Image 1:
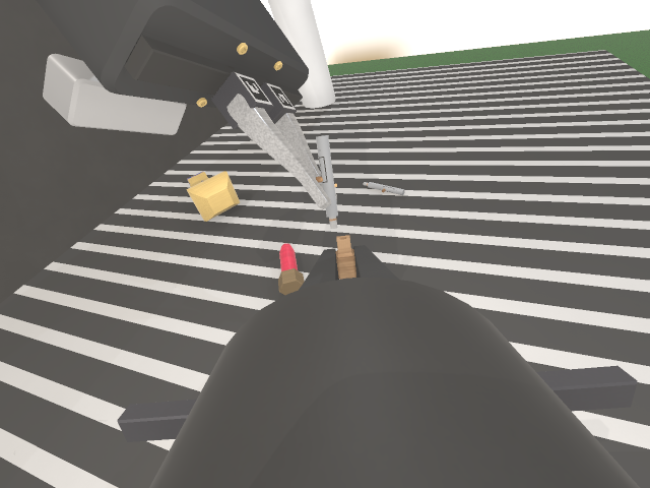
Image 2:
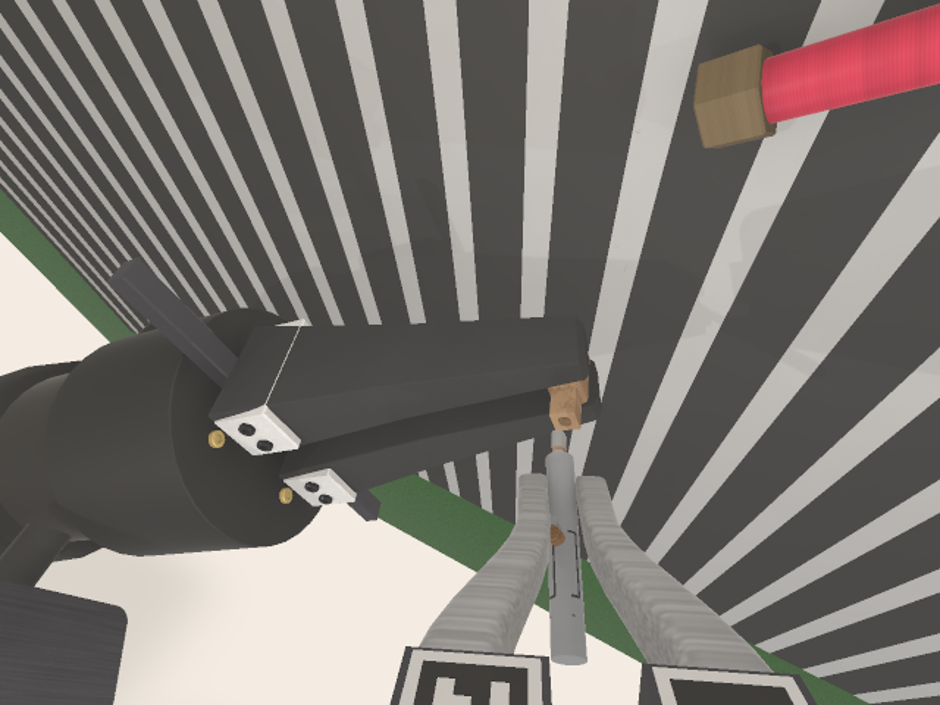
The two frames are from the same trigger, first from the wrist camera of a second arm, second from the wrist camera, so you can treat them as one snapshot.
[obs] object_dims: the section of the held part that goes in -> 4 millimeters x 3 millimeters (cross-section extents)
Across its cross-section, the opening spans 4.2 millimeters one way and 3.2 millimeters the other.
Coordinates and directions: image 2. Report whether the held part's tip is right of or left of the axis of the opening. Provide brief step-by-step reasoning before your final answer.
Tip at [558, 434], opening at [564, 421]
Gap along the axis ≈ 6.6 mm
Pushed straight in, it lands at [560, 411]
Its miss has a component of 5.3 px left
Scale that way ≈ 4.08 px/mm
Offset = 5.3 / 4.08 = 1.3 mm
So: left

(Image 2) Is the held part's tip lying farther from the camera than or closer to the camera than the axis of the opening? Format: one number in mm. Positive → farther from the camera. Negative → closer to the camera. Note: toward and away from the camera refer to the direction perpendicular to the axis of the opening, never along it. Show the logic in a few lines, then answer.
Image 2: tip at [558, 434], opening at [564, 421]
Image 1: tip at [334, 228], opening at [343, 238]
Let g be the gap along the axis, d the offset away from image 2's camera, and s the offset to the right in image 2
s ≈ -1.3 mm
In image 2 it looks 3.1 mm out along the axis: 0.83 g + 0.57 d = 3.1
In image 1 it looks -4.4 mm across the axis (right is positive): 0.96 d + 0.27 s = -4.4
Solving: g = 6.6 mm, d = -4.2 mm
So: -4.2

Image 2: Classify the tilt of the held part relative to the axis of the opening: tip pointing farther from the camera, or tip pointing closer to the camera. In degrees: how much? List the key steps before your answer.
If it were straight, the held part would be seen about 57° from end-on
It's seen about 55° from end-on
Its tail end leans 57 - 55 = 2° closer to the camera, so its tip points farther from the camera
So: farther, 2°

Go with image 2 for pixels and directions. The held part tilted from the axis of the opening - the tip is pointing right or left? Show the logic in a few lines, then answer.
Tip at [558, 434]
30 mm back along its center line: [564, 559]
If it were straight, that would be at [548, 559]
The difference has a component of 16.1 px right
At about 5.11 px/mm, that's 16.1 / 5.11 = 3.2 mm
Its tail end leans asin(3.2 / 30) = 6° that way, so its tip points left
So: left

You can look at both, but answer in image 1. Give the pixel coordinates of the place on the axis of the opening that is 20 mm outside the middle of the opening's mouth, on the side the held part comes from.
[339, 203]

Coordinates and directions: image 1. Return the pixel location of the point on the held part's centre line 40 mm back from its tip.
[324, 152]

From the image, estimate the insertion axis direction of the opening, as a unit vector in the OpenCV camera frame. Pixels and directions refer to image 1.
[0.13, 0.90, 0.41]

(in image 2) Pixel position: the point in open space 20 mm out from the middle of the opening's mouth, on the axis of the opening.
[559, 494]

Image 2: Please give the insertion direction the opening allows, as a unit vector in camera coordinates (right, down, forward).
[0.18, -0.74, 0.65]

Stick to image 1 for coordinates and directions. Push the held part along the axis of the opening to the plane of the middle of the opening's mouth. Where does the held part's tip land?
[335, 239]

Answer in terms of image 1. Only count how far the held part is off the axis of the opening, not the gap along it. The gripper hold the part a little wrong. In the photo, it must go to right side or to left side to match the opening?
Right side

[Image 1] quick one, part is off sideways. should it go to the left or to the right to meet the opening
to the right
